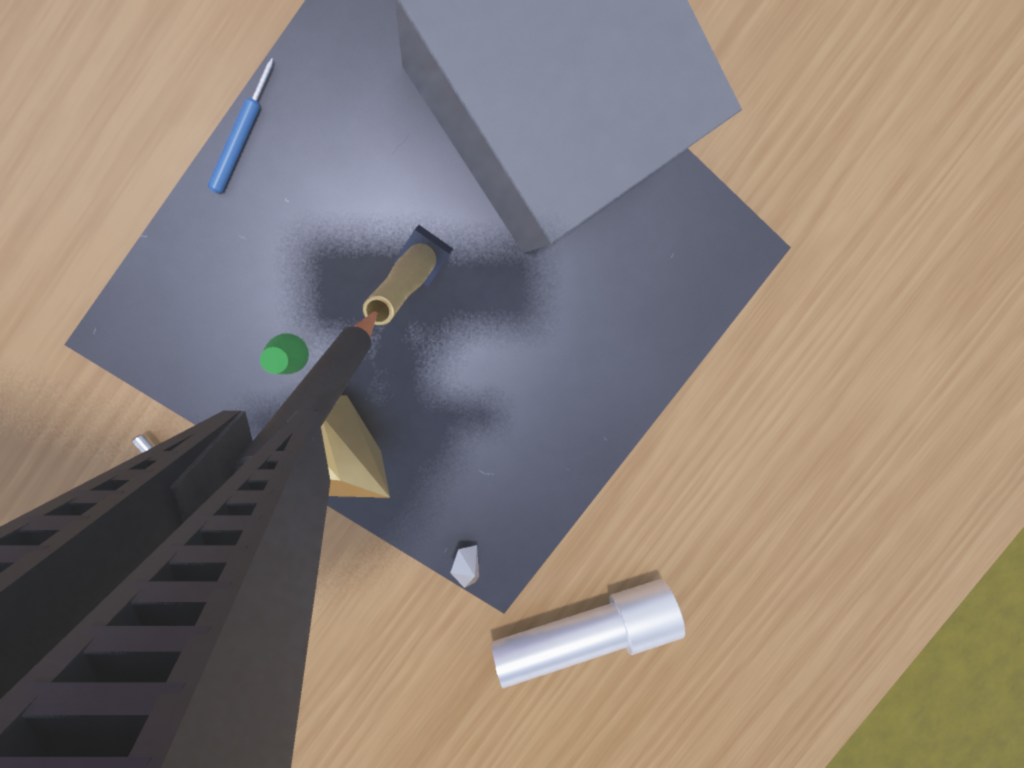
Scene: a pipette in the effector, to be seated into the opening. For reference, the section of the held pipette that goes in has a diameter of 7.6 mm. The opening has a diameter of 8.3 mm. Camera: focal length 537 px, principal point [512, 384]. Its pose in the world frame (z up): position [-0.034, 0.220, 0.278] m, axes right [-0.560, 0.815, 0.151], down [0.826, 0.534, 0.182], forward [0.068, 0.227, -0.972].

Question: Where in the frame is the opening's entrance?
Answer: [377, 311]
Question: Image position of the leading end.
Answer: [375, 313]
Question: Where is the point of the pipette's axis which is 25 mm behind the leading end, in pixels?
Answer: [356, 339]
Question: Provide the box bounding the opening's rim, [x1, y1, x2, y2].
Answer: [366, 299, 389, 322]
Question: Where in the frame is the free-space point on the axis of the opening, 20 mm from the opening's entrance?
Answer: [361, 330]
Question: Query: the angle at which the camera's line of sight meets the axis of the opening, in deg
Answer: 24°
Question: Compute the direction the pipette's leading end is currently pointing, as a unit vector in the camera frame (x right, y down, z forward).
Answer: [0.00, -0.44, 0.90]
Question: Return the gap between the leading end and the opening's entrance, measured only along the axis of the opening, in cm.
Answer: 0.3 cm
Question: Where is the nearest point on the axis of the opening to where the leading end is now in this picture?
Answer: [375, 314]
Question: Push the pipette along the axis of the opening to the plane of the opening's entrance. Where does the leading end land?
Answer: [377, 310]
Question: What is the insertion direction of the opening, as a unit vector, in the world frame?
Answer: [-0.31, 0.00, -0.95]
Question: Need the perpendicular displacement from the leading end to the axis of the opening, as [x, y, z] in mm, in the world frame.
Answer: [0.2, 0.1, -0.1]
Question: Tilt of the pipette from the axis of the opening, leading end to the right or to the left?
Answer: Left
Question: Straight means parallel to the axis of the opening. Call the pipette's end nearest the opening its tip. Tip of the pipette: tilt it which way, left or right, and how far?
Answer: 2° to the right
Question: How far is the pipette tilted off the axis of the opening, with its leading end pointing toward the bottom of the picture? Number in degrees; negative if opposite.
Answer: 0
